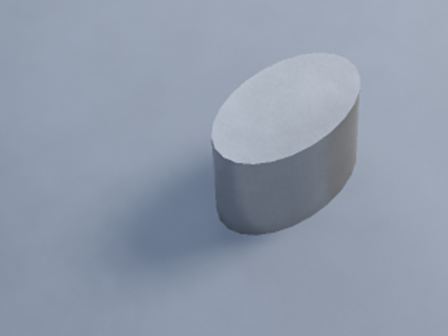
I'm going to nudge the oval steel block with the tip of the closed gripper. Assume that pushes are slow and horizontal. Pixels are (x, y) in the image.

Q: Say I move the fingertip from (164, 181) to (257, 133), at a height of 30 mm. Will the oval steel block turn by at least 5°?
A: No.
